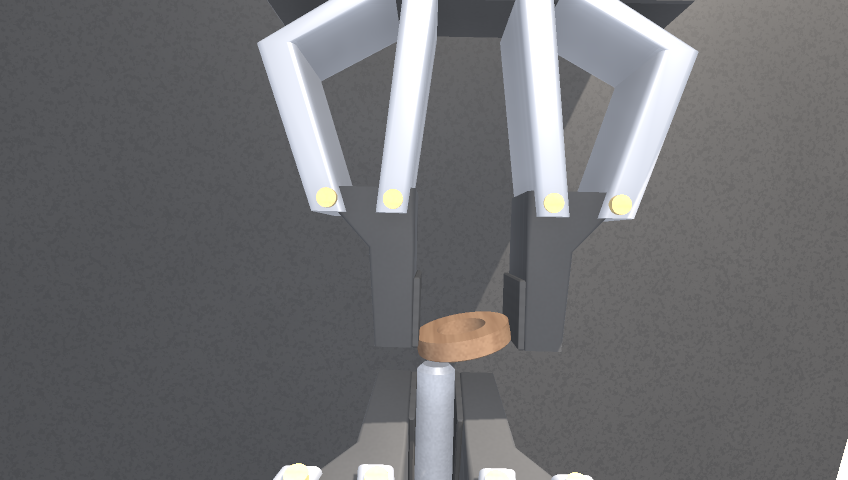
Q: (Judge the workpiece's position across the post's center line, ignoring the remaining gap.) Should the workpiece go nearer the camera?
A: Yes

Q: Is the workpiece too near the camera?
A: No

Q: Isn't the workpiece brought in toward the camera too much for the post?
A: No

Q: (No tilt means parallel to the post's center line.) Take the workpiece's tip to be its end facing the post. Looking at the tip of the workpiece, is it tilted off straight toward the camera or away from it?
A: Away

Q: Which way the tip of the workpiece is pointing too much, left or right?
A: It points too much to the right.

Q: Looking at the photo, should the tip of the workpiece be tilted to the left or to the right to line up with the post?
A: To the left.

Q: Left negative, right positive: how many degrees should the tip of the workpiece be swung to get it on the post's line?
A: -11.9°

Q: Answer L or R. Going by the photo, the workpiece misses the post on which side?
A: R

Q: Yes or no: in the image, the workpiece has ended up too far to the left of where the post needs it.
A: No

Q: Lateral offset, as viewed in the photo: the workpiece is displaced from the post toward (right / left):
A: Right
